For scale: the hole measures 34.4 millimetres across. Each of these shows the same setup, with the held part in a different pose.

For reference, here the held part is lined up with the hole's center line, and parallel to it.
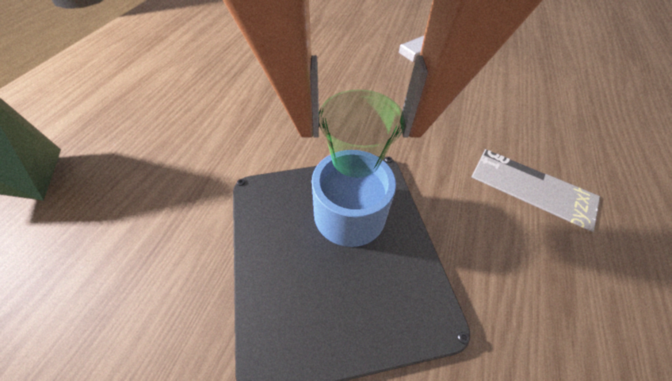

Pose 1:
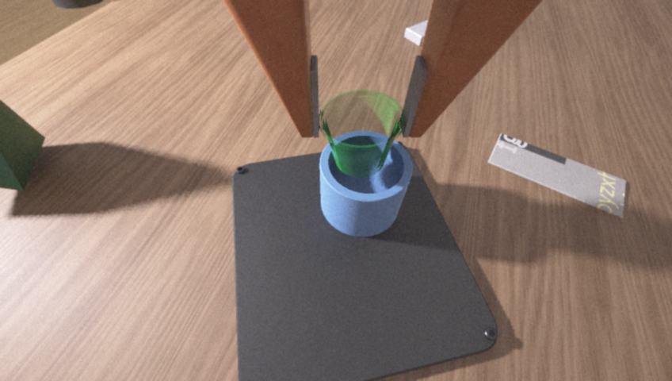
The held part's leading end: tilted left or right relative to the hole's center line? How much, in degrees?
4 deg right

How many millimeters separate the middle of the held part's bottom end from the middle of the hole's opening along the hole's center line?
1 mm

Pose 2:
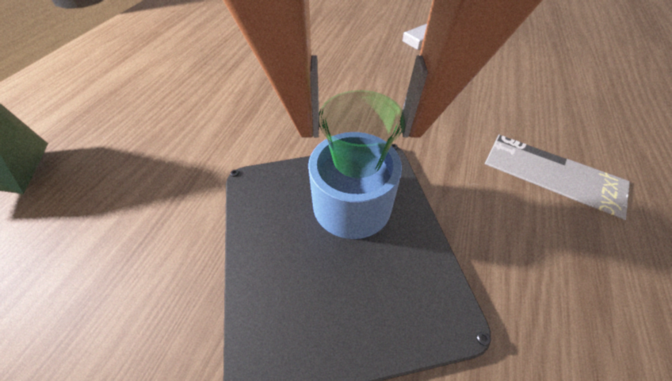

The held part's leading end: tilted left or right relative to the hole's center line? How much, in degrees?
0 deg

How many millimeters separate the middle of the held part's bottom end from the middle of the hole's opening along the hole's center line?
0 mm

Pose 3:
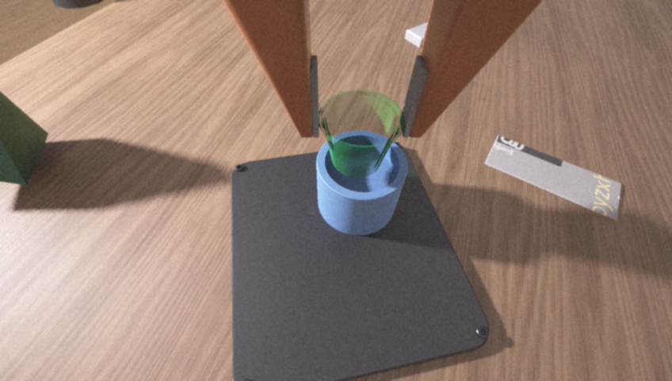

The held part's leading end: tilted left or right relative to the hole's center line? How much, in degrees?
0 deg

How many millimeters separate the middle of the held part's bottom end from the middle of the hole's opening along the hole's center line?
2 mm
